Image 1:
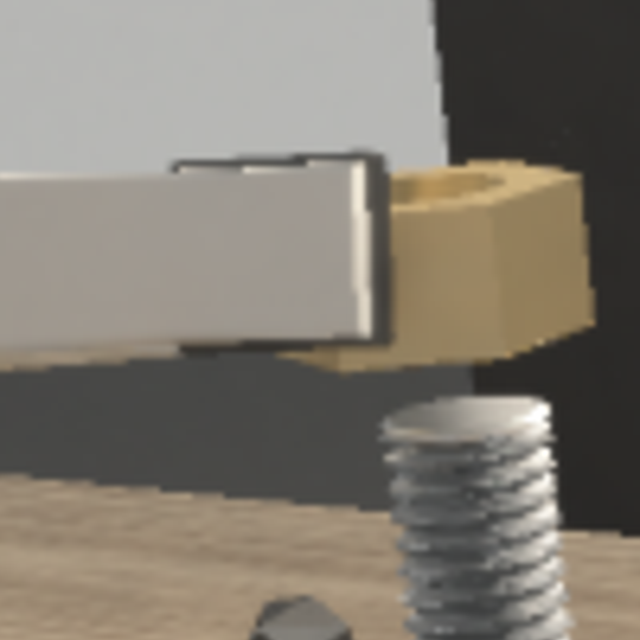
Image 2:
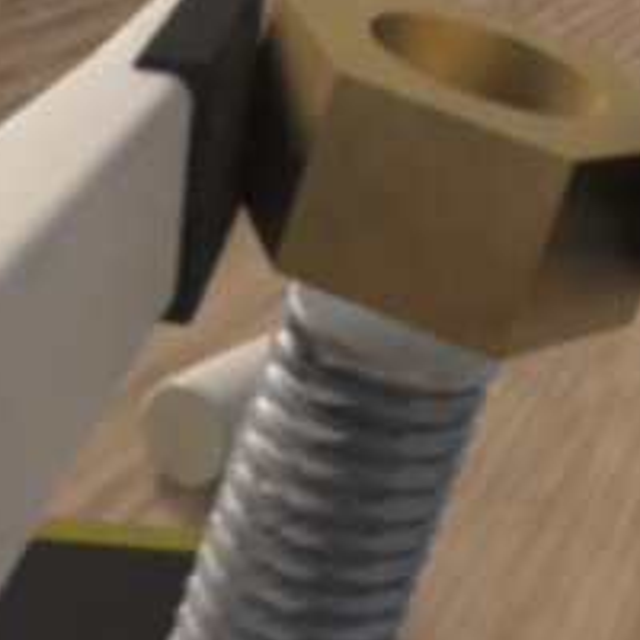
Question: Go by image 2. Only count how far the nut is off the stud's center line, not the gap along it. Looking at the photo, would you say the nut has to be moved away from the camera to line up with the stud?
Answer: Yes
